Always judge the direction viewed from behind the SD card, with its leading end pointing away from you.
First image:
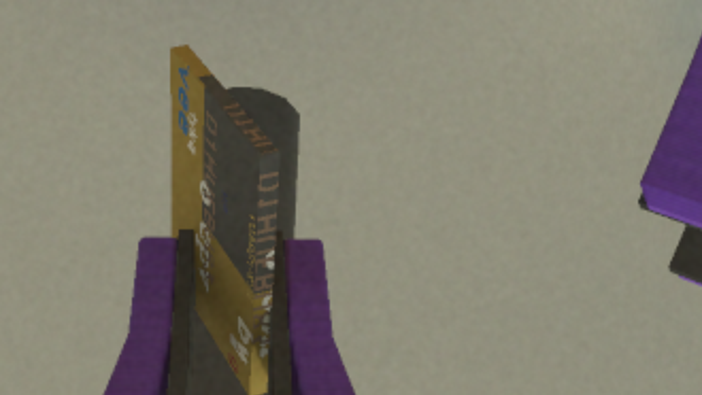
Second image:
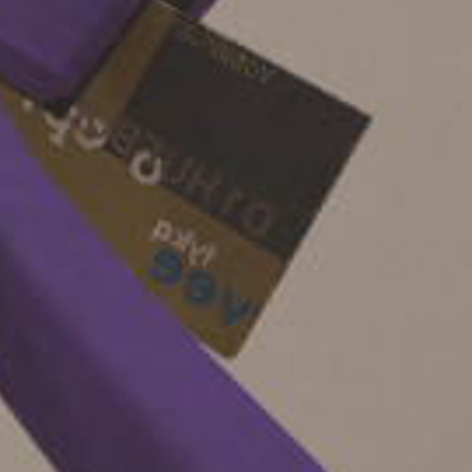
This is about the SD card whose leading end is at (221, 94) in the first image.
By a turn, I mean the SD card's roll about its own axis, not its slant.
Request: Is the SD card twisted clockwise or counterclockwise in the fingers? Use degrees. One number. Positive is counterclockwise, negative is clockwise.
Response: -24
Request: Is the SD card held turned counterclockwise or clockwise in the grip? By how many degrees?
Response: Clockwise, 24°
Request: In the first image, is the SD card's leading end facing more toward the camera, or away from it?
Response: Toward
